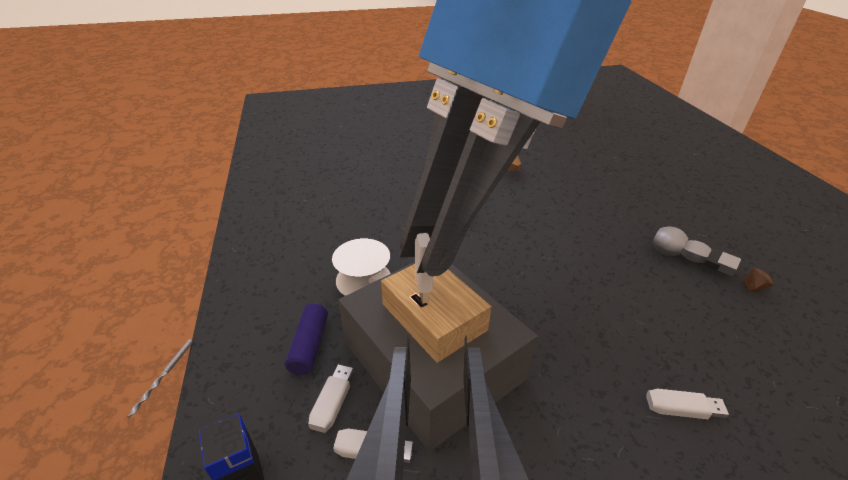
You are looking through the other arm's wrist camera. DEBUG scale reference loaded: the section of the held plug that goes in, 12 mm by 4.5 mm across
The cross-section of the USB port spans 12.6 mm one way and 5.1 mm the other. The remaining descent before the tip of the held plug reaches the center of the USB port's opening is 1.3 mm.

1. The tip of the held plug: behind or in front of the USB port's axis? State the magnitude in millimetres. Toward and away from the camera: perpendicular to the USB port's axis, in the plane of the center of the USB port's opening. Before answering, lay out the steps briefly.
Tip at [423, 296], USB port at [418, 300]
Gap along the axis ≈ 1.3 mm
Pushed straight in, it lands at [423, 297]
Its miss has a component of 2.8 px away from the viewer
Scale that way ≈ 1.11 px/mm
Offset = 2.8 / 1.11 = 2.5 mm
Answer: Behind, 2.5 mm
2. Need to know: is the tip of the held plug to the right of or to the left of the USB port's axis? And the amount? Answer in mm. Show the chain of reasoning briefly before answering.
Tip at [423, 296], USB port at [418, 300]
Gap along the axis ≈ 1.3 mm
Pushed straight in, it lands at [423, 297]
Its miss has a component of 5.4 px to the right
Scale that way ≈ 1.52 px/mm
Offset = 5.4 / 1.52 = 3.6 mm
Answer: Right, 3.6 mm
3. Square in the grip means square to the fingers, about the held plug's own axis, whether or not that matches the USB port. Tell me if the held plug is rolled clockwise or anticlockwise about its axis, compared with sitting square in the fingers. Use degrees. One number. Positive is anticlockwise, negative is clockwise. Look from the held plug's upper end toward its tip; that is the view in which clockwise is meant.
-26
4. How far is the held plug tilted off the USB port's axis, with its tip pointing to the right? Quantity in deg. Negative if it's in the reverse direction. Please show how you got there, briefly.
Tip at [423, 296]
30 mm back along its center line: [424, 263]
If it were straight, that would be at [424, 262]
The difference has a component of 0.1 px to the left
At about 1.62 px/mm, that's 0.1 / 1.62 = 0.1 mm
Its upper end leans asin(0.1 / 30) = 0° that way
Answer: 0
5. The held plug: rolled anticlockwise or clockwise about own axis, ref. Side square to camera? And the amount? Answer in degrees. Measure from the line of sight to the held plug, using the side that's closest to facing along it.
Anticlockwise, 11 degrees
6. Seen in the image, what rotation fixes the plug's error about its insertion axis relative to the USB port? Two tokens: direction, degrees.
anticlockwise 26
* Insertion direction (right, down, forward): [0.00, 0.78, 0.63]
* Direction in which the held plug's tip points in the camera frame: [0.01, 0.76, 0.65]
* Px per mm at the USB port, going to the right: 1.5
